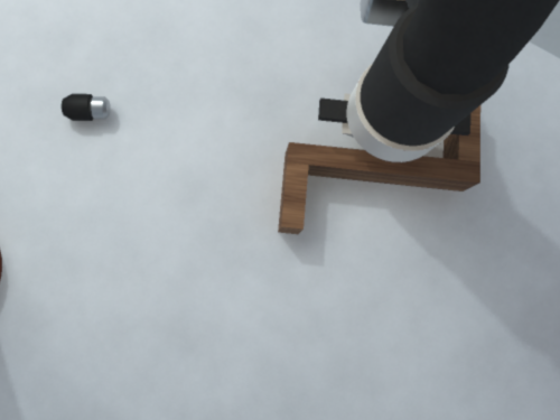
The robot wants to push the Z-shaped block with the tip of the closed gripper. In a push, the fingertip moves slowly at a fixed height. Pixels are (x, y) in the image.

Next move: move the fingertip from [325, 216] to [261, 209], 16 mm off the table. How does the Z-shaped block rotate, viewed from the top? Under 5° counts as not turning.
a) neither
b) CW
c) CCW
b
